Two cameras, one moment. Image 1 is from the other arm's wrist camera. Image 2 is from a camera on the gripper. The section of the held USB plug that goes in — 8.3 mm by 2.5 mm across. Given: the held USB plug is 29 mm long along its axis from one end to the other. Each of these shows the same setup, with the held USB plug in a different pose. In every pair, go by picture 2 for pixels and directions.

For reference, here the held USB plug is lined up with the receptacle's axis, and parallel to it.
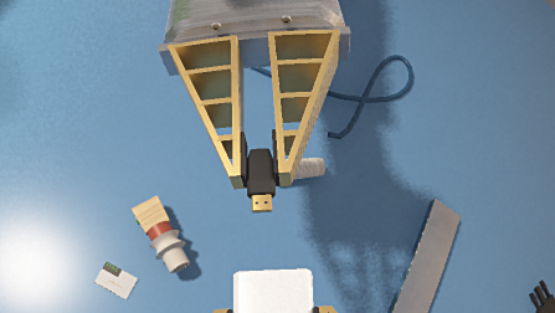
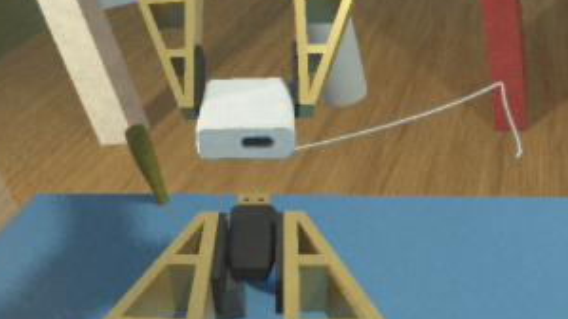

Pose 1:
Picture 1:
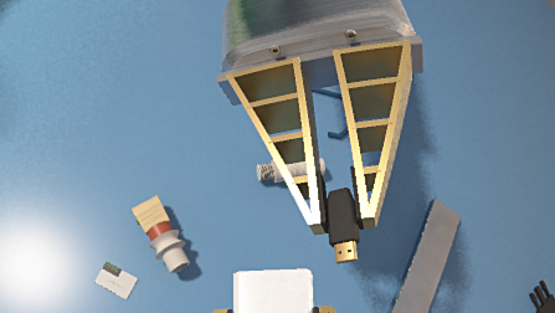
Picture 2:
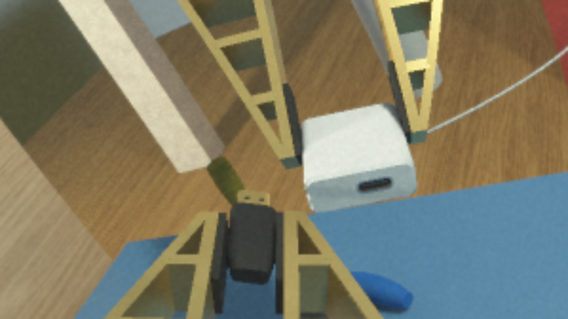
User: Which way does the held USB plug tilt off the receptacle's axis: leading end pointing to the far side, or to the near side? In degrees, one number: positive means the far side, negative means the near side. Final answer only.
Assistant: -2
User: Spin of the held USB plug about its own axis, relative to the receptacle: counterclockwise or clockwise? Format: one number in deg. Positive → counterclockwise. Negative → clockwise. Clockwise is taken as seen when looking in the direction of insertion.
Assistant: -24
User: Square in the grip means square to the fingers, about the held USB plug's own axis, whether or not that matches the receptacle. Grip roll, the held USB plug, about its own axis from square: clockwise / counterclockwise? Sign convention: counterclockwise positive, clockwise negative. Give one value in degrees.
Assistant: -10
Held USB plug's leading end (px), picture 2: (254, 194)

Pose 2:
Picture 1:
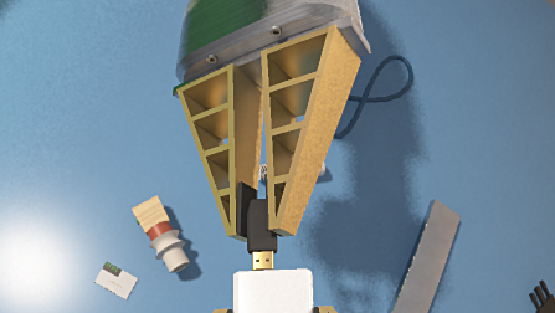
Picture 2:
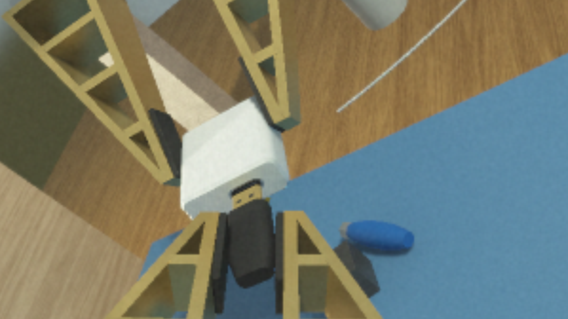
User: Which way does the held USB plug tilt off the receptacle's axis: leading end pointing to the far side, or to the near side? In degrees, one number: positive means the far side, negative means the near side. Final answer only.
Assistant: 0
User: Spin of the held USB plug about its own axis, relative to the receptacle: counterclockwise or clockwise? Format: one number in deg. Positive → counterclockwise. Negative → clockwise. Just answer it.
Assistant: 0
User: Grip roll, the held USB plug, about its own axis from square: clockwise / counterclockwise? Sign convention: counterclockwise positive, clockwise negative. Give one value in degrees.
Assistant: 28
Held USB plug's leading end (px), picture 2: (246, 193)

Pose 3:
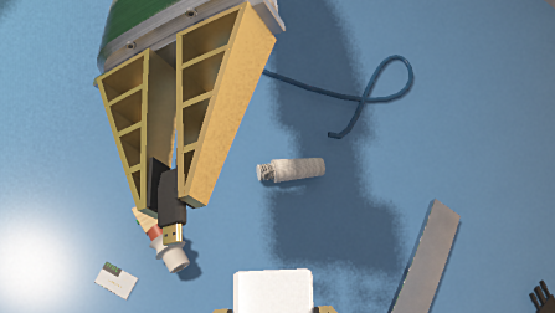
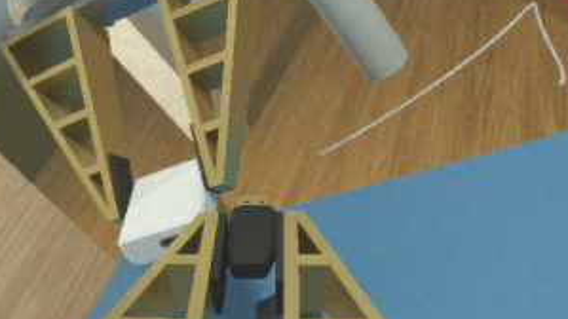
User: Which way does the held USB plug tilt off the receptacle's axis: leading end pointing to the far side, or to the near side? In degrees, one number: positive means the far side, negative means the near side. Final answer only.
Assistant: 7
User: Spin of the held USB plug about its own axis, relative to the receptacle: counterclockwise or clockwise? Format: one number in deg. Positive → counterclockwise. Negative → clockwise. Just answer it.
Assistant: -21
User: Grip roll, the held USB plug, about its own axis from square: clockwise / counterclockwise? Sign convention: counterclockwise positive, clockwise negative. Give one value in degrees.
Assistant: 0
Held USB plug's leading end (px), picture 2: (254, 199)

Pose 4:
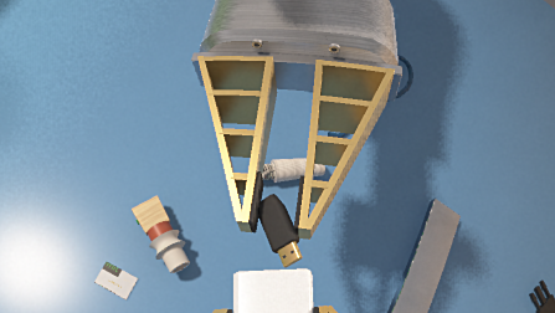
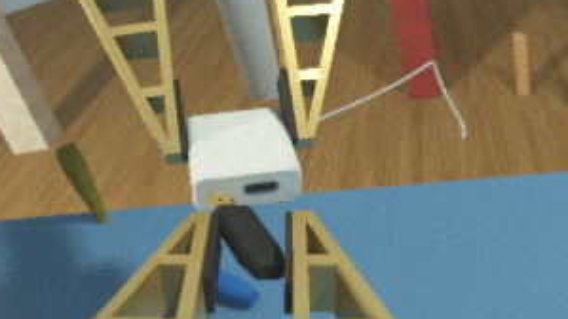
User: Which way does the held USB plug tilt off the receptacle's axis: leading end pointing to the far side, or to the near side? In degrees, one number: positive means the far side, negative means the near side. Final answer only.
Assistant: -5
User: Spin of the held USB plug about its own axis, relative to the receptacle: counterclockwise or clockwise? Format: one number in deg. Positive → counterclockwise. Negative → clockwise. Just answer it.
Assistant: -28
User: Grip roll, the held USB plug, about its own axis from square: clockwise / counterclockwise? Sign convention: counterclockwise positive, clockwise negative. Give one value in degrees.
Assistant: -29
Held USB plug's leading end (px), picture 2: (219, 196)
